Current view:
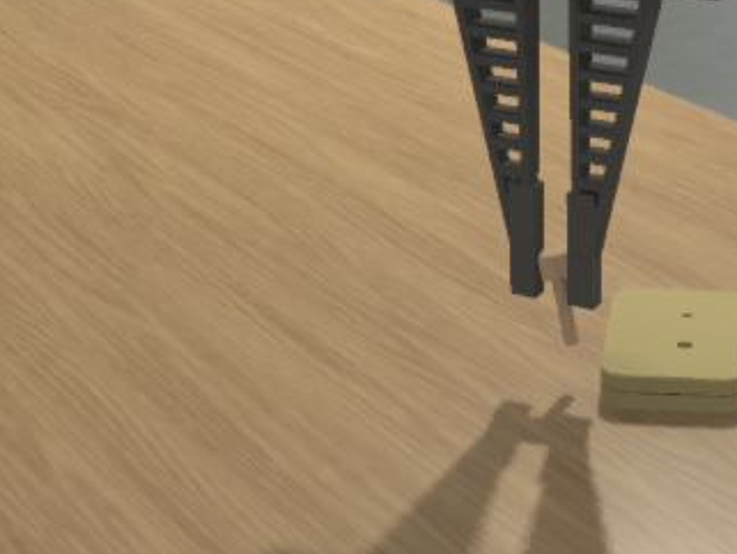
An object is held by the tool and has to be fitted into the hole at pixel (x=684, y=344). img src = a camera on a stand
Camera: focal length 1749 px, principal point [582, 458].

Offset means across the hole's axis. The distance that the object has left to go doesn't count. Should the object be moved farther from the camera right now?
Yes
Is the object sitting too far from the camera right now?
No
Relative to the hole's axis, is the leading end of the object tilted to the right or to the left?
right
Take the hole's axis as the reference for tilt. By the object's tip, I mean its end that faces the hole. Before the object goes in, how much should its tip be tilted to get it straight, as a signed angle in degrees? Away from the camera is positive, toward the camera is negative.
+6°
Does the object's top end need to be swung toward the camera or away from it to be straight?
The top end needs to be swung toward the camera.
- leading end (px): [572, 343]
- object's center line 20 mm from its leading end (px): [561, 290]
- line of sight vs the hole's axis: 63°
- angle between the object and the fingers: 13°
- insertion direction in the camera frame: [0.00, 0.86, 0.51]
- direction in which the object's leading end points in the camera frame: [0.19, 0.89, 0.41]
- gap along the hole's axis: 2.0 mm
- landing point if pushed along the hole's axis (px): [572, 348]
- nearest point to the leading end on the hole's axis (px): [685, 339]
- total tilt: 13°
